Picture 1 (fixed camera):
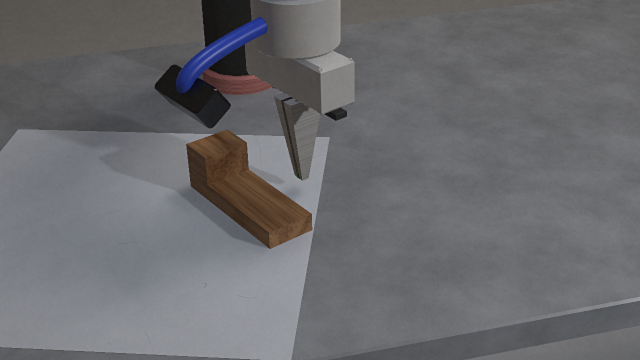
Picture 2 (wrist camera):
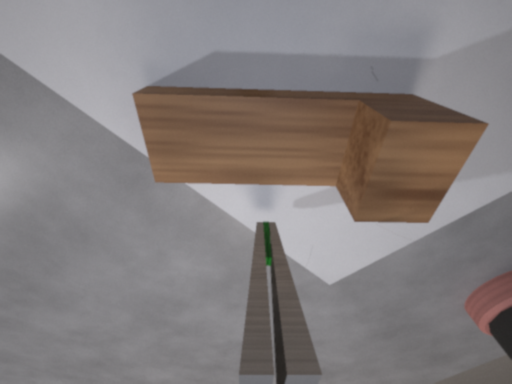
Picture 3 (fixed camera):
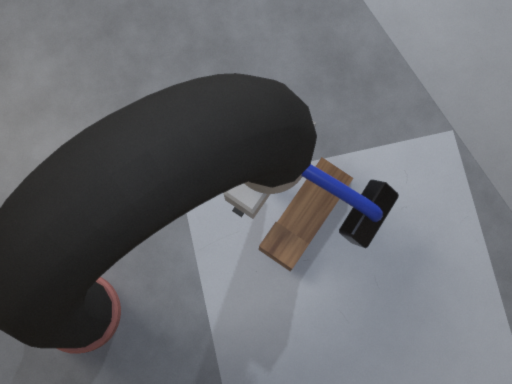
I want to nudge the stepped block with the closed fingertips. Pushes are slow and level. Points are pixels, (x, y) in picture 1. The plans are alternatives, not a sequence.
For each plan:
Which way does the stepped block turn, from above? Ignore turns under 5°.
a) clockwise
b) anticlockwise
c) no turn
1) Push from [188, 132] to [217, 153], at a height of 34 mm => c
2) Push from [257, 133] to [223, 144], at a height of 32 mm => b
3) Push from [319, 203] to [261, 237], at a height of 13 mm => a
